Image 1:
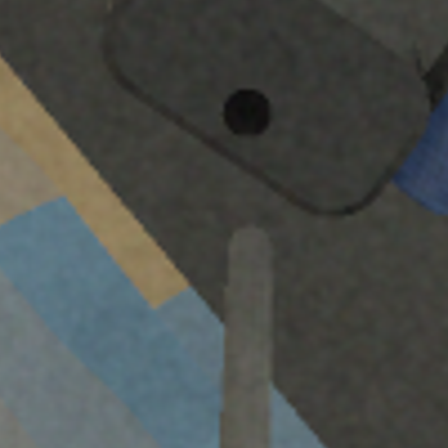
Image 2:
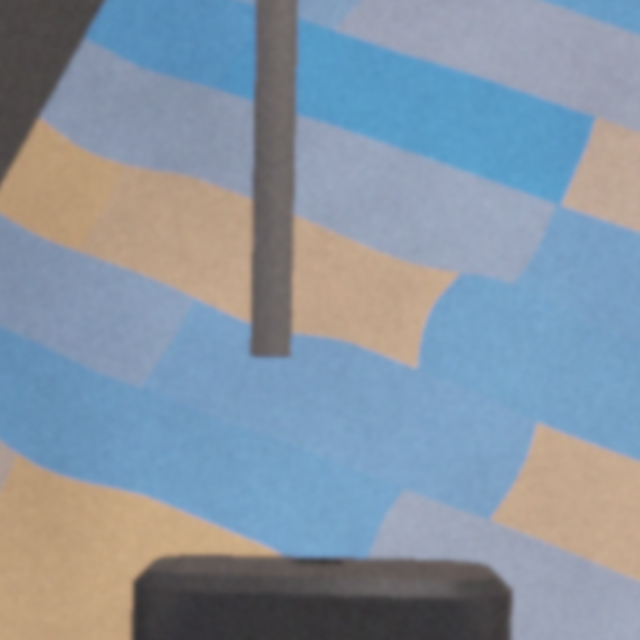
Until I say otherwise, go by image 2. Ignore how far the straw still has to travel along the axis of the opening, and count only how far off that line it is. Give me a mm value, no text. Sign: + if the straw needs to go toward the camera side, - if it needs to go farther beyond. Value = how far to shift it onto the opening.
8.0
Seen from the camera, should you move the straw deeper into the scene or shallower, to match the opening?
Shallower
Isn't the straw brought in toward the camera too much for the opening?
No
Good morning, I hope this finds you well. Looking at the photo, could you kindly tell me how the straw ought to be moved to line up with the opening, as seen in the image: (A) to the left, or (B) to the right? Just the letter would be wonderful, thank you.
B
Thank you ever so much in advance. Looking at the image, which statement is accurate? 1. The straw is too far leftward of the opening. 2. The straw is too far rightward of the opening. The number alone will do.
1
